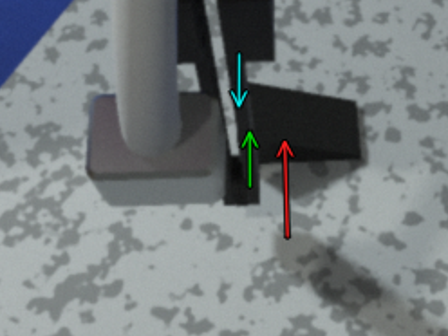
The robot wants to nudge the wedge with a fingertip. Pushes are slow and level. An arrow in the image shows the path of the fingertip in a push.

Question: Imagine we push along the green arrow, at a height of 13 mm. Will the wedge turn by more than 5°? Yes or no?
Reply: Yes
